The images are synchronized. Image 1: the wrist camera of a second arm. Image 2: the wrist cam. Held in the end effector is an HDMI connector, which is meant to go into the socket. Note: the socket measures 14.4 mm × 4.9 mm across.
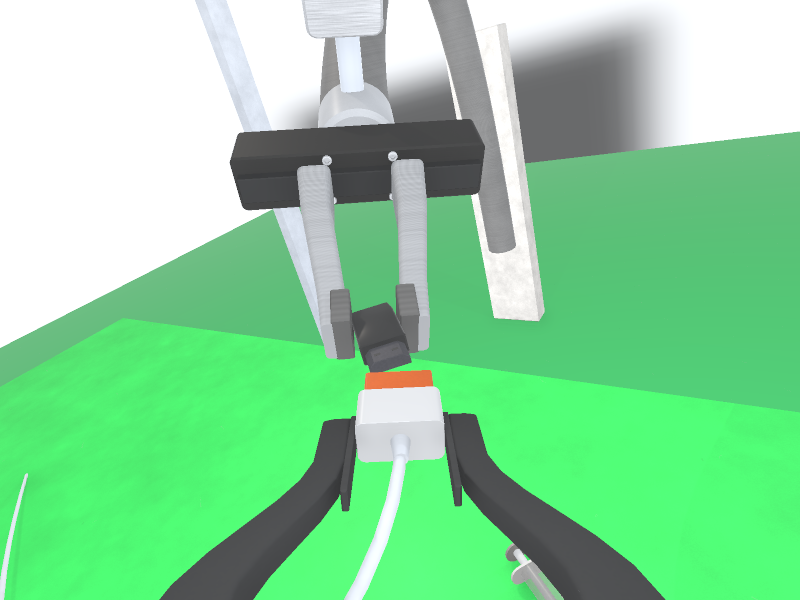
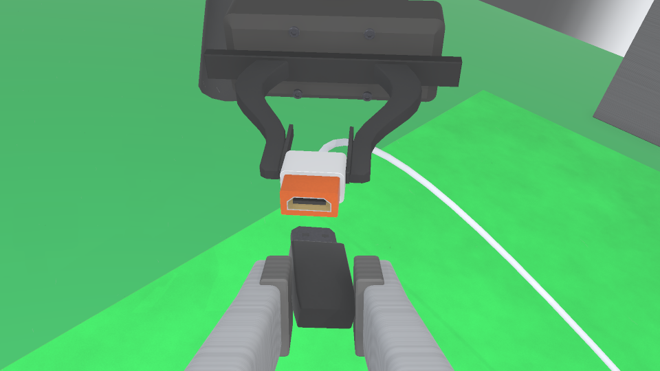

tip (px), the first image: (390, 363)
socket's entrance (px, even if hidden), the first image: (399, 385)
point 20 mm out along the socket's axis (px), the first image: (398, 349)
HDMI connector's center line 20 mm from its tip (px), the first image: (379, 334)
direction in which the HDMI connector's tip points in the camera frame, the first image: [0.22, 0.41, -0.89]
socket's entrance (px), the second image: (308, 204)
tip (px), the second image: (313, 232)
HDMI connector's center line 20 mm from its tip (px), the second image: (319, 276)
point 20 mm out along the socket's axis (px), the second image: (301, 242)
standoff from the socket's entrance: 1.34 cm
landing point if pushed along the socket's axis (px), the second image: (317, 207)
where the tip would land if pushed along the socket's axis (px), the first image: (390, 388)
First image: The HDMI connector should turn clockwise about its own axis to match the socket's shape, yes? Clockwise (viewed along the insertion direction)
no
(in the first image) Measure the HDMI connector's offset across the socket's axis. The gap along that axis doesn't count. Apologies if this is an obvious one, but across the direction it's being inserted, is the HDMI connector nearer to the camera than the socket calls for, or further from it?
further
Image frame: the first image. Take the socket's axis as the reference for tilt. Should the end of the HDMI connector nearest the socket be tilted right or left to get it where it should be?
left
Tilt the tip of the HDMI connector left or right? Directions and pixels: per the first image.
Left
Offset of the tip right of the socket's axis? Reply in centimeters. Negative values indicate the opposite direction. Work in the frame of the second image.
0.30
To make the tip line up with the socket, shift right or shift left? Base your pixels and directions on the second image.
left
